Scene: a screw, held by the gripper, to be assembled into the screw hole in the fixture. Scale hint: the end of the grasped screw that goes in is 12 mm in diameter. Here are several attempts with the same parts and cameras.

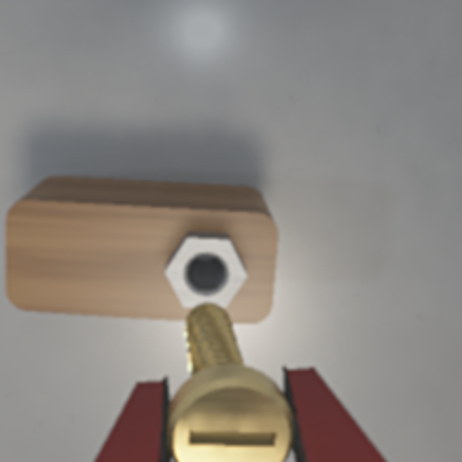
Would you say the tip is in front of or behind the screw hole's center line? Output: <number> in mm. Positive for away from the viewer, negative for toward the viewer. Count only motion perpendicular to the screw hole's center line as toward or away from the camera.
-1.5
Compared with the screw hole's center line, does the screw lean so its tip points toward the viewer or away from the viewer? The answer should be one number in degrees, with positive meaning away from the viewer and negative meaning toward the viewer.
1
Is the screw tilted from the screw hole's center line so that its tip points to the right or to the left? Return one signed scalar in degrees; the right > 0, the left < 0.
-3
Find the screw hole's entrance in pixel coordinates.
(206, 274)
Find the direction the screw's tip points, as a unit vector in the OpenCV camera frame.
[-0.04, -0.14, 0.99]
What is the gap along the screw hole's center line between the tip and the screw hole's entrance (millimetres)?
51.7 mm

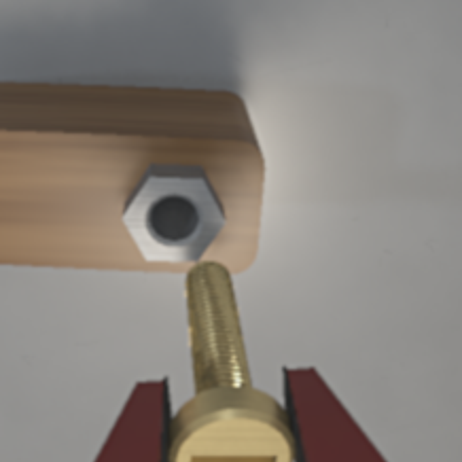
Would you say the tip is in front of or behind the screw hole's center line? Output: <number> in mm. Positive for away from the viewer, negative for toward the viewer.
13.6
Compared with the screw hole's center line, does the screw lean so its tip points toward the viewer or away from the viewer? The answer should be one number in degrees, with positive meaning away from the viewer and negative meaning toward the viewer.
-2
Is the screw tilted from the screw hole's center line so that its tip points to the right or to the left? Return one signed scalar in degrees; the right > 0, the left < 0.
-1
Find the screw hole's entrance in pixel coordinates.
(174, 220)
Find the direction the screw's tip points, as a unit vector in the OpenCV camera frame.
[-0.05, -0.39, 0.92]
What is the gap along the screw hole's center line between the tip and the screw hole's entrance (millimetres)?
7.0 mm

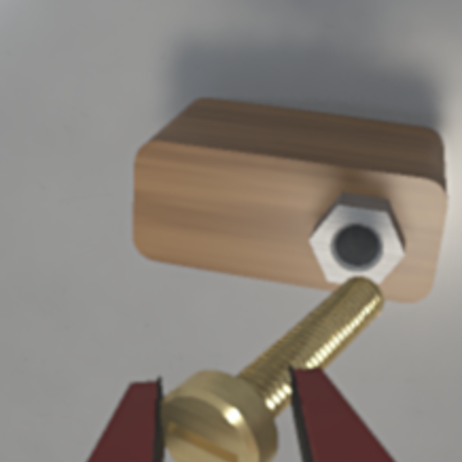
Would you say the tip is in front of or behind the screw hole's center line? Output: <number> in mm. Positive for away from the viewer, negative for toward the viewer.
1.7
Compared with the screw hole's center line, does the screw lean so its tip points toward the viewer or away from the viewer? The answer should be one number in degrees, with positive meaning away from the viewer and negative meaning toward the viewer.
-3
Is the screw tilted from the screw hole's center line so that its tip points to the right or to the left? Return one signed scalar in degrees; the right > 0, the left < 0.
20
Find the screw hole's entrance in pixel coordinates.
(356, 247)
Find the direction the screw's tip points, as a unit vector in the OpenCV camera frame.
[0.59, -0.30, 0.75]
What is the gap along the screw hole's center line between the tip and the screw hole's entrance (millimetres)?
23.6 mm

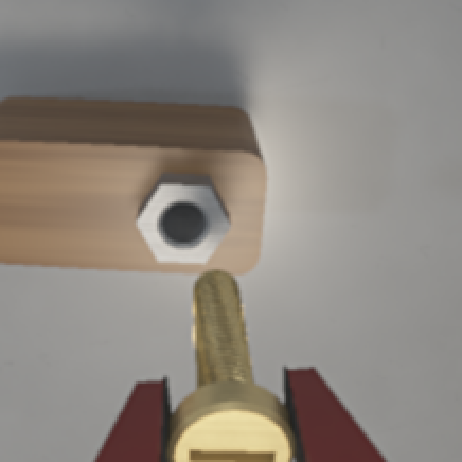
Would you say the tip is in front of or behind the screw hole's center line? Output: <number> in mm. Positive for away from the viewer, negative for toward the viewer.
8.1
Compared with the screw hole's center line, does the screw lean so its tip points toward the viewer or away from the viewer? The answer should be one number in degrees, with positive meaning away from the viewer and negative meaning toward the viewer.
0
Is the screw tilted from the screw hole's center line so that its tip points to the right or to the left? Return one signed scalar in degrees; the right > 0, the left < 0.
-1
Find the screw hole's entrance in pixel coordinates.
(183, 225)
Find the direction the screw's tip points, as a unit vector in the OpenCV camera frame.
[-0.02, -0.34, 0.94]
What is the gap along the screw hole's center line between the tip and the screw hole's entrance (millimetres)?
23.7 mm
